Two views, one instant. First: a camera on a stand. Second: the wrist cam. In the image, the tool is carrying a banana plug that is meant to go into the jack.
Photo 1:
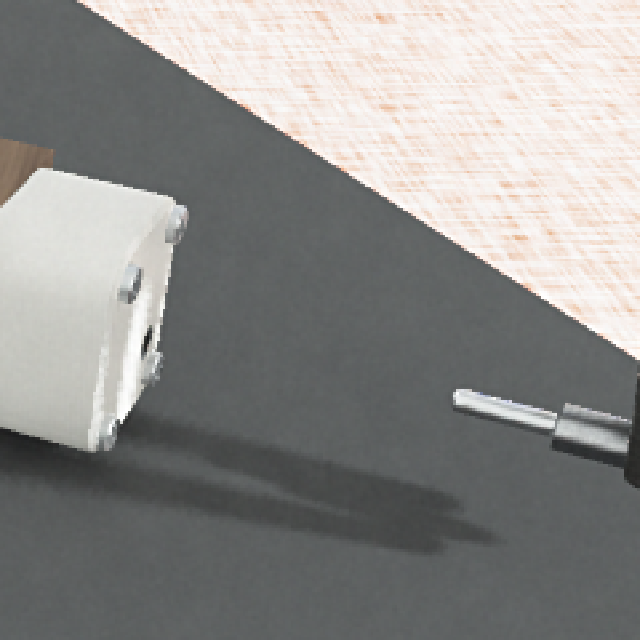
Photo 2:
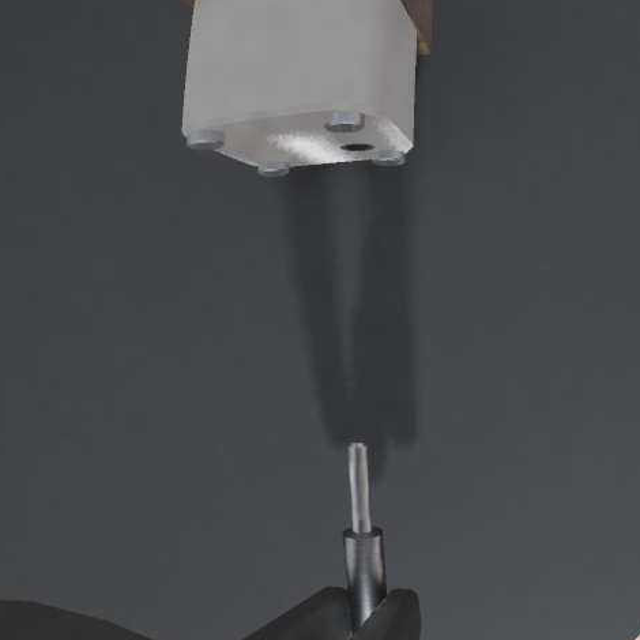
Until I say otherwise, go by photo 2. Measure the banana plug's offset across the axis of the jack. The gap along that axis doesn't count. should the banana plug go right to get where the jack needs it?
yes

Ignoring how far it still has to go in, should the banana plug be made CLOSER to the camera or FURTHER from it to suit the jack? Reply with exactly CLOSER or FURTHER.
FURTHER

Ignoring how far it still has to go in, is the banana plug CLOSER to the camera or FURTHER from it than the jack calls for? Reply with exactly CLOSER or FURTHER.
CLOSER

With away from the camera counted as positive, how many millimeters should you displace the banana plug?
4.2 mm

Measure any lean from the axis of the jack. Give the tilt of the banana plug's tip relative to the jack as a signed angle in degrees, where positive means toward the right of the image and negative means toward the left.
+2°

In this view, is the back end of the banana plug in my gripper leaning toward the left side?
Yes

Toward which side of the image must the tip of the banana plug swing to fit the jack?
Left
